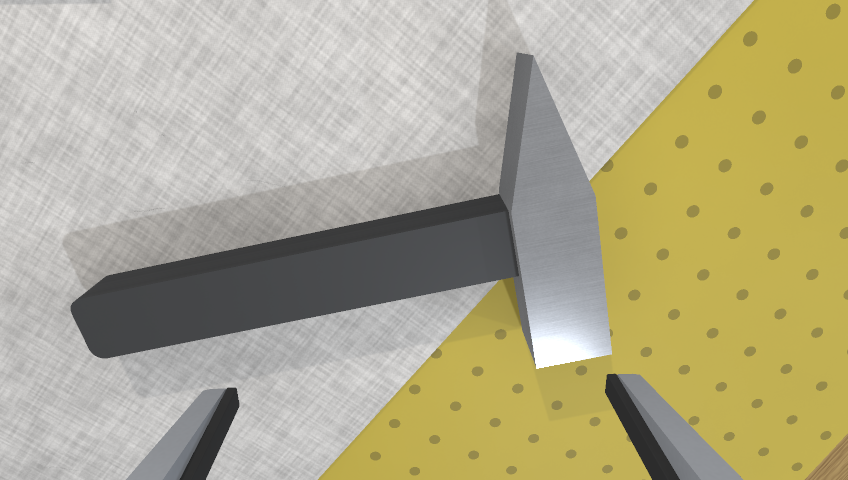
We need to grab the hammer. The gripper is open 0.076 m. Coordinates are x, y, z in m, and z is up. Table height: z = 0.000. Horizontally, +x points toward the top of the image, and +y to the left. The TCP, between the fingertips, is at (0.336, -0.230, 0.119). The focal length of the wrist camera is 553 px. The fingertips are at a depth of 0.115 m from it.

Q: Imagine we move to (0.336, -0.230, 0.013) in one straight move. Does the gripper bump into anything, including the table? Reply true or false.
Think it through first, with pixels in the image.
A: Path of the gripper's tip: (422, 389) to (417, 224)
Height above the table: 0.119 m to 0.013 m
After 0.090 m, a finger hits the hammer at (524, 230).
Answer: true

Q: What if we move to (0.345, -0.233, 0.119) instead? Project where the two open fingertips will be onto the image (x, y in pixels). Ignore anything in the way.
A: (245, 355) and (622, 341)

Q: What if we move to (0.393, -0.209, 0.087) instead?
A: (156, 96) and (494, 86)

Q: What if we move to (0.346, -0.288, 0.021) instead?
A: (469, 206) and (674, 199)

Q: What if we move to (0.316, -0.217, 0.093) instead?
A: (225, 397) and (512, 386)
